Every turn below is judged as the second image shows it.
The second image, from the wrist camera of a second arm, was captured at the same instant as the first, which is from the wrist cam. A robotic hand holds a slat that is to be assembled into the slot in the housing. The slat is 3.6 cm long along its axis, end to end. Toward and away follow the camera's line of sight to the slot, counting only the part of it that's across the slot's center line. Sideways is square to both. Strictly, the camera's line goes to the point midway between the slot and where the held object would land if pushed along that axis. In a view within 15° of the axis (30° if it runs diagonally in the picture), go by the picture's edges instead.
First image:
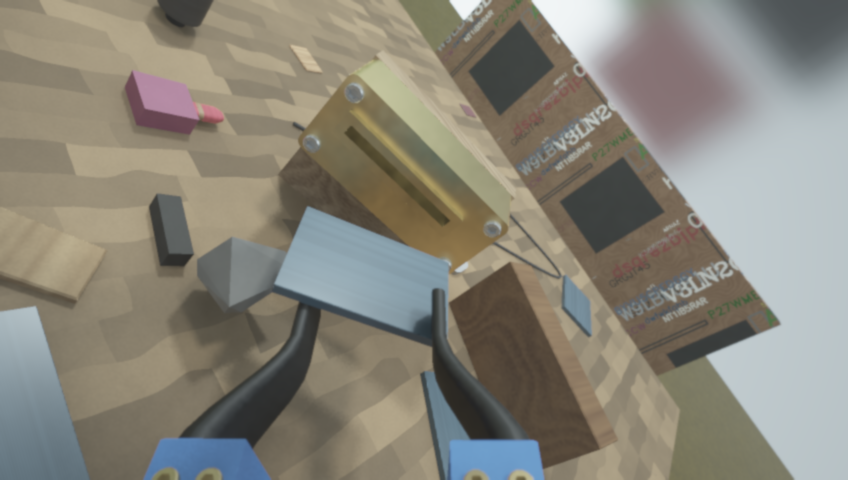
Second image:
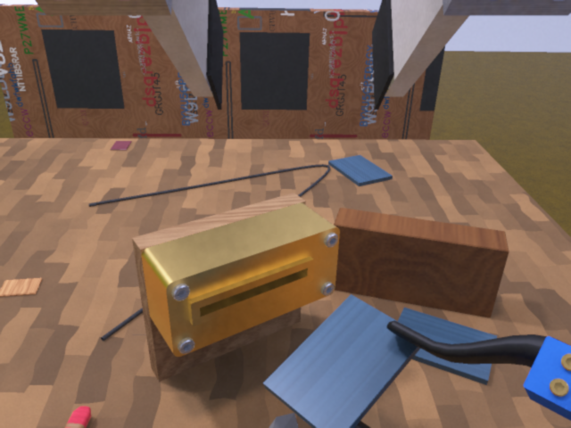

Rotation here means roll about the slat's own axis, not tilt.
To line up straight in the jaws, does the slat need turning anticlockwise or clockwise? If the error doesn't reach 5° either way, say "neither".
Anticlockwise
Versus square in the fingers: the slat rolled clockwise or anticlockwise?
Clockwise
